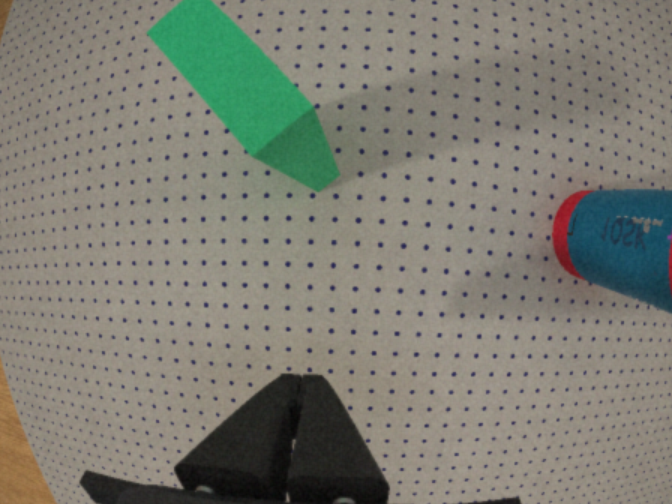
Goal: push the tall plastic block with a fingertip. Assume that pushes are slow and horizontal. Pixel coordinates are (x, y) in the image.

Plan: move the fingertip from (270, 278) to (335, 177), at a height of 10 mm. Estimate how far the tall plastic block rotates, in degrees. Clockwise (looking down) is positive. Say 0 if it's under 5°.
-35
